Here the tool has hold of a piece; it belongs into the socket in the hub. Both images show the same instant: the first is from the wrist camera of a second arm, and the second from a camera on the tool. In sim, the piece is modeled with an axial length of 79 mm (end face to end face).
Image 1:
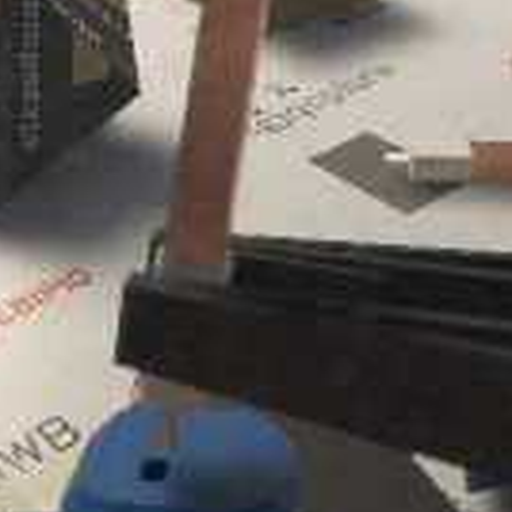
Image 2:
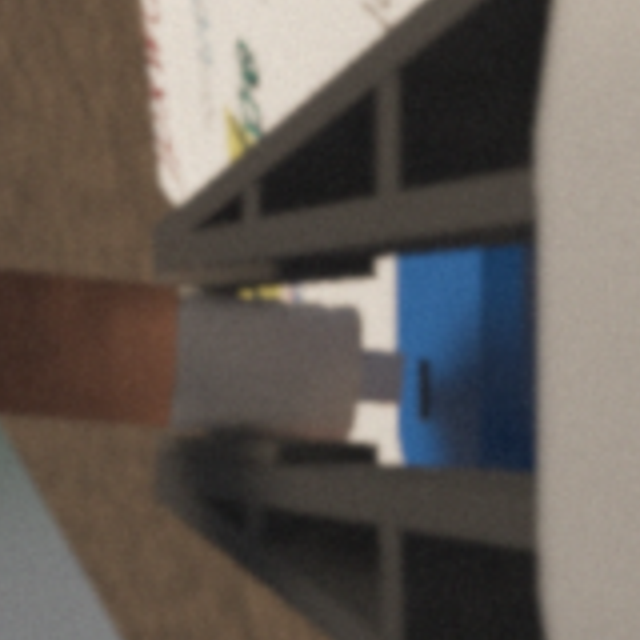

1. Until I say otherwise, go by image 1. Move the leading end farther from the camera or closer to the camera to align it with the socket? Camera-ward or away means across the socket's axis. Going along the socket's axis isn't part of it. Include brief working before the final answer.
Image 1: leading end at [165, 442], socket at [154, 469]
Image 2: leading end at [398, 378], socket at [424, 390]
Let g be the gap along the axis, d the offset away from image 1's camera, and s the offset to the right in image 1
s ≈ 1.0 mm
In image 1 it looks 2.4 mm out along the axis: 0.9 g + 0.43 d = 2.4
In image 2 it looks -0.9 mm across the axis (down is positive): -0.99 d - 0.12 s = -0.9
Solving: g = 2.3 mm, d = 0.8 mm
Answer: Closer

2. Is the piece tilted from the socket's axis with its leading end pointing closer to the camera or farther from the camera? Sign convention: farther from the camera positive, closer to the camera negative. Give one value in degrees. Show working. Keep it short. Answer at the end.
If it were straight, the piece would be seen about 65° from end-on
It's seen about 70° from end-on
Its rear end leans 70 - 65 = 5° farther from the camera, so its leading end points closer to the camera
Answer: -5

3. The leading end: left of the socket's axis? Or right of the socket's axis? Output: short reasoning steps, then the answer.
Leading end at [165, 442], socket at [154, 469]
Gap along the axis ≈ 2.3 mm
Pushed straight in, it lands at [165, 466]
Its miss has a component of 10.4 px right
Scale that way ≈ 10.5 px/mm
Offset = 10.4 / 10.5 = 1.0 mm
Answer: Right

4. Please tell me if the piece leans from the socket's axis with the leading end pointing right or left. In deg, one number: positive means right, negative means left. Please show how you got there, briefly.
Leading end at [165, 442]
30 mm back along its center line: [215, 132]
If it were straight, that would be at [172, 132]
The difference has a component of 43.7 px right
At about 10.66 px/mm, that's 43.7 / 10.66 = 4.1 mm
Its rear end leans asin(4.1 / 30) = 8° that way, so its leading end points left
Answer: -8
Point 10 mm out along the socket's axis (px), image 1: [156, 367]
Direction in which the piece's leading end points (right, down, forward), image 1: [-0.16, 0.99, 0.02]
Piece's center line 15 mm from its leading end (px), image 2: [210, 361]
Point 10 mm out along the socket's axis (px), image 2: [295, 392]
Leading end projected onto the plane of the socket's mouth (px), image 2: [428, 378]

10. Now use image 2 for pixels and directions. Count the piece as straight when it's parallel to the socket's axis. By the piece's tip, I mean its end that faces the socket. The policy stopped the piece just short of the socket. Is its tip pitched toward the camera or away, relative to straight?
Its tip is pitched away from the camera.

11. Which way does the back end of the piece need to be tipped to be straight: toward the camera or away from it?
The back end needs to be tipped away from the camera.

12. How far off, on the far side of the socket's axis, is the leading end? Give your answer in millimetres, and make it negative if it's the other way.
-0.9
